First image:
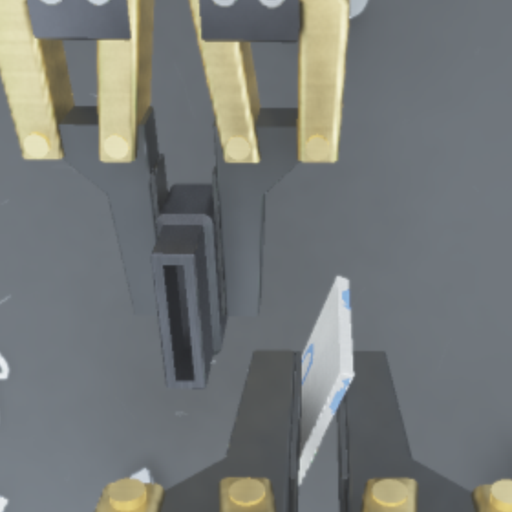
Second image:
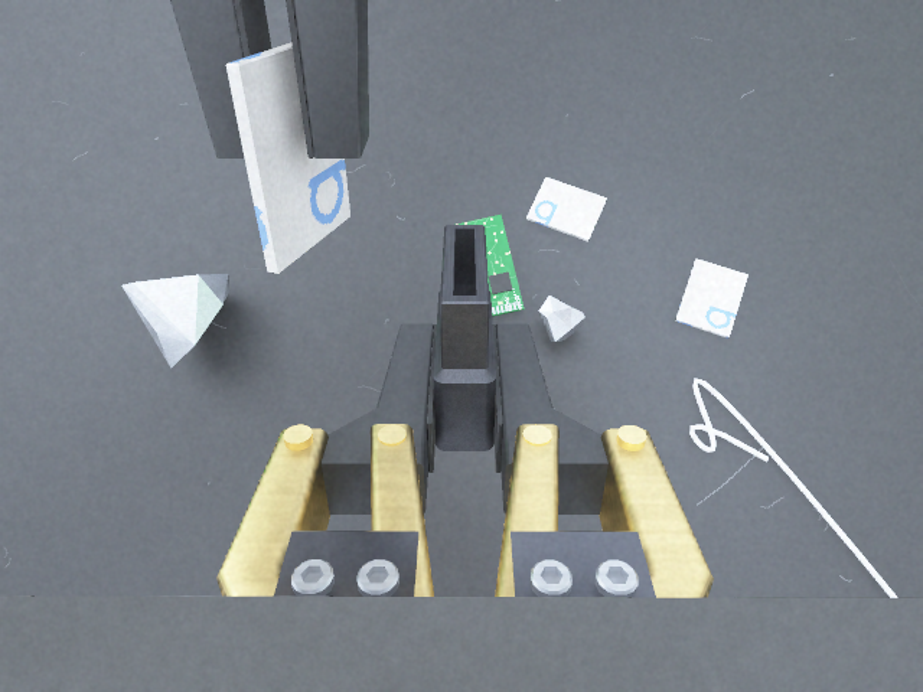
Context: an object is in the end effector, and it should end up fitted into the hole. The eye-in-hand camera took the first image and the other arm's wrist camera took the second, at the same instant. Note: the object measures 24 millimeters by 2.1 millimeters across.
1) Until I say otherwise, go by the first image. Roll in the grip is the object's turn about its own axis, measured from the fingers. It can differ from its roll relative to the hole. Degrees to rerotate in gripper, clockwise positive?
-21°

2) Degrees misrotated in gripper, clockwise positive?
+21°

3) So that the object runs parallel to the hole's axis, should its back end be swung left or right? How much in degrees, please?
0 degrees

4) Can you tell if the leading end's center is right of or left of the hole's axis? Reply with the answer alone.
Right

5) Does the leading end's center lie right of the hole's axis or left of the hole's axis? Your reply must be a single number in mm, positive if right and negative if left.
+26.3

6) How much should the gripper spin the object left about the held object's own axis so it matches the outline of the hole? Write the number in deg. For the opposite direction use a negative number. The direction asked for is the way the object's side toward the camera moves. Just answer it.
+21

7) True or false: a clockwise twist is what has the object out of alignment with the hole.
True

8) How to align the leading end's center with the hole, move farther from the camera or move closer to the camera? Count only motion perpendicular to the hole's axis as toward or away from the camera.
Farther

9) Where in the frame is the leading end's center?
(318, 330)

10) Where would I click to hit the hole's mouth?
(179, 326)

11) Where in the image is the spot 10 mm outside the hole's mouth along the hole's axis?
(171, 353)

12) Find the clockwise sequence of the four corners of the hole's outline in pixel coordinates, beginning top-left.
(162, 265), (183, 265), (194, 381), (175, 381)

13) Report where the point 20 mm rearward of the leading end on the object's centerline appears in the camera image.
(318, 390)

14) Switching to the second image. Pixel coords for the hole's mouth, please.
(464, 259)

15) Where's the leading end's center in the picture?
(312, 242)

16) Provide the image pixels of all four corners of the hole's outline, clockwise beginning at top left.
(455, 228), (474, 228), (476, 295), (453, 295)

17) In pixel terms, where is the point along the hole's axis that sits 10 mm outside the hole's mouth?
(464, 207)

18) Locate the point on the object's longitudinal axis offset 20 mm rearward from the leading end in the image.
(295, 128)

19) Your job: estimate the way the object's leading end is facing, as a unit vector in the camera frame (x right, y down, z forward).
[0.00, 0.82, 0.58]

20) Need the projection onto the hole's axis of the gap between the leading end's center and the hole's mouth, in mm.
4.0

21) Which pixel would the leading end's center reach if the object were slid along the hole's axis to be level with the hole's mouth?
(315, 263)

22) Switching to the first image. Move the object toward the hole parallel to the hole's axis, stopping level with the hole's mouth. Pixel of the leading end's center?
(318, 320)
